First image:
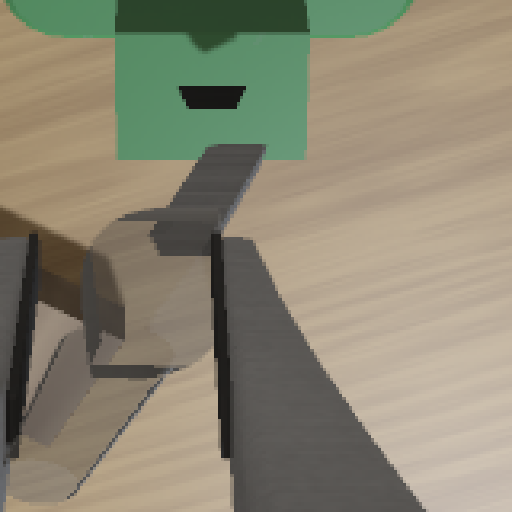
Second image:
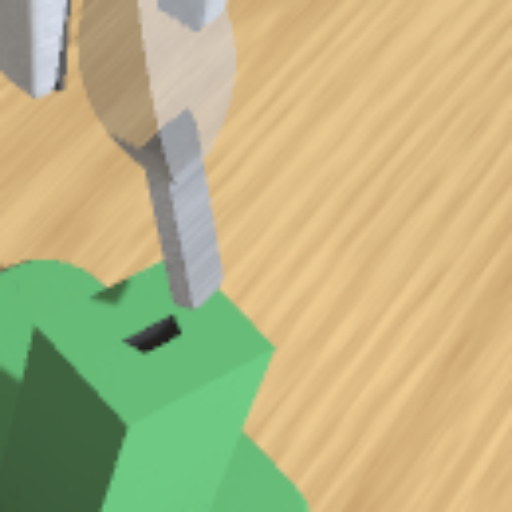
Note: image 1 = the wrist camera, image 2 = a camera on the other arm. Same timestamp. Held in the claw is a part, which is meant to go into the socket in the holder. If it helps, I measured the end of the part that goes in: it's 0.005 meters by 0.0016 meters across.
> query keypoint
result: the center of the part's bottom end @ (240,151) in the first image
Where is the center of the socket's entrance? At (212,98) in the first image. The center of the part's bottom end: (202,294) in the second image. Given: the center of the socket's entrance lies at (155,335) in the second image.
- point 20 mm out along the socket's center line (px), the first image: (219,251)
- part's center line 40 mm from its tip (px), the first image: (89,398)
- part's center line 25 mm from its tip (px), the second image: (156,56)
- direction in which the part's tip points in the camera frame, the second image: [0.26, 0.55, 0.79]
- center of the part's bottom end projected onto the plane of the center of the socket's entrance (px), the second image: (187,337)
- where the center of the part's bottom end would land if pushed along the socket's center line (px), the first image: (237,114)

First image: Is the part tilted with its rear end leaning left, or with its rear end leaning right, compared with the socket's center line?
left

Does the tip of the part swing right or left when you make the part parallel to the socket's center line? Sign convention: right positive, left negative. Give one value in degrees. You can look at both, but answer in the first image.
-14.9

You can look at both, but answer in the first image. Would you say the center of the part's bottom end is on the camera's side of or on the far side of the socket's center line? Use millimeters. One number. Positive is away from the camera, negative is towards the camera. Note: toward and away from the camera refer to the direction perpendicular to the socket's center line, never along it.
1.7

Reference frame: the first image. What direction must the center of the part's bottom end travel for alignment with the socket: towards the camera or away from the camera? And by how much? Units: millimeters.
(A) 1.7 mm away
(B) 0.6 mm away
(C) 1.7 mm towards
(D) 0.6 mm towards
C

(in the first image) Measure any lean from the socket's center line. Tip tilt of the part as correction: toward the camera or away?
As correction, the tip should be tilted 13.9° toward the camera.

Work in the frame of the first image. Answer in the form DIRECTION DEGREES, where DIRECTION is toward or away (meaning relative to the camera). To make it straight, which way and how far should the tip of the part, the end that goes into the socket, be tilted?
toward 13.9

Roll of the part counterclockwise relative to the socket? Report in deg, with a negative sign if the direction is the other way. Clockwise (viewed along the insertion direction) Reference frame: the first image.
8.6

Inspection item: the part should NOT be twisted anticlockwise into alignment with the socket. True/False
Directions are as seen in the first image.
True
